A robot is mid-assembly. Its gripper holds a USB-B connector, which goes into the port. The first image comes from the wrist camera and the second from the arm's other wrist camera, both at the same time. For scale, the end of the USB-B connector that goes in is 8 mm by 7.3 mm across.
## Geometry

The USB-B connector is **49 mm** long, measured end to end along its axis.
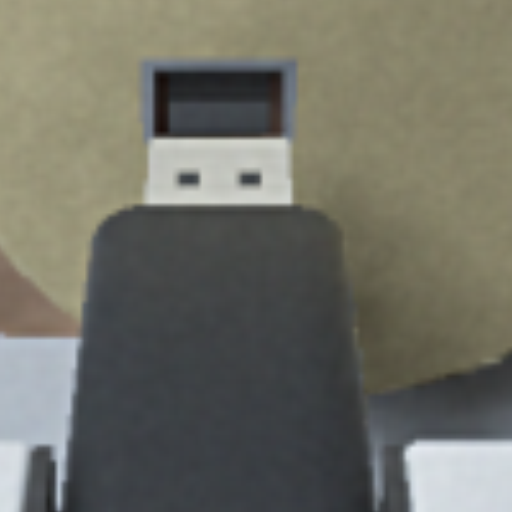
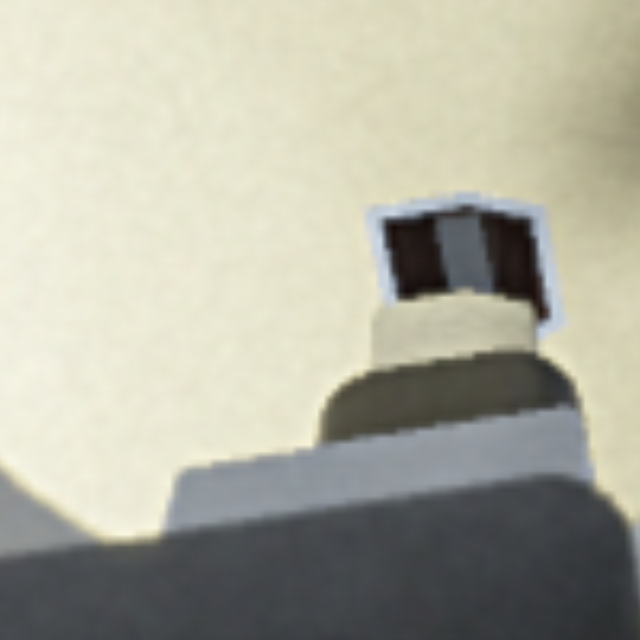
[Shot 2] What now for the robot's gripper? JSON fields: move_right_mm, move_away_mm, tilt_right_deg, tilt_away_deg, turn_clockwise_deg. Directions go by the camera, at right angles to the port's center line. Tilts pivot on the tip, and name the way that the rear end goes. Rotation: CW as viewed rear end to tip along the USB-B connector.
{"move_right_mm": 0.1, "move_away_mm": 0.0, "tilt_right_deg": 0, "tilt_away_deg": 0, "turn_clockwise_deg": 0}
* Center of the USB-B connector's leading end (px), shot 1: (218, 191)
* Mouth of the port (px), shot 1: (218, 123)
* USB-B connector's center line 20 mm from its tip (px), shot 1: (218, 371)
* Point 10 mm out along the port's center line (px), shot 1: (218, 195)
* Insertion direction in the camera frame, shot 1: [-0.01, -0.42, 0.91]
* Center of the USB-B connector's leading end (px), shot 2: (466, 366)
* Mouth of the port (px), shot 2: (468, 280)
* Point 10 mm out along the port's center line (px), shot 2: (468, 370)
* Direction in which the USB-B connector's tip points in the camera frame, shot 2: [-0.01, -0.42, 0.91]
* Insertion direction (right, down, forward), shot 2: [-0.01, -0.42, 0.91]
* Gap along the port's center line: 0.96 cm
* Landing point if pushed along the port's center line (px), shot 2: (466, 280)
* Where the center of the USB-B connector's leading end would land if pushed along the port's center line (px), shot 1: (219, 121)
